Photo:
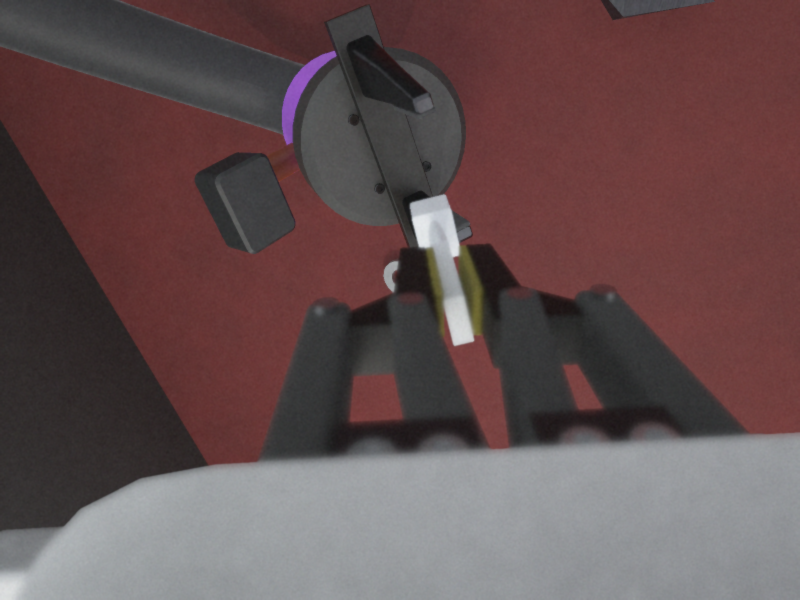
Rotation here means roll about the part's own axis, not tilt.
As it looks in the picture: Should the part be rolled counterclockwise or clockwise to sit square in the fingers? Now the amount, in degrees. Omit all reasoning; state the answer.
12° clockwise
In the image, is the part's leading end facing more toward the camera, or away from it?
Away
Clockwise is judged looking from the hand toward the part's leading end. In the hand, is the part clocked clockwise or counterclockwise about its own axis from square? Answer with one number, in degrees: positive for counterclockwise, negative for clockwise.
12
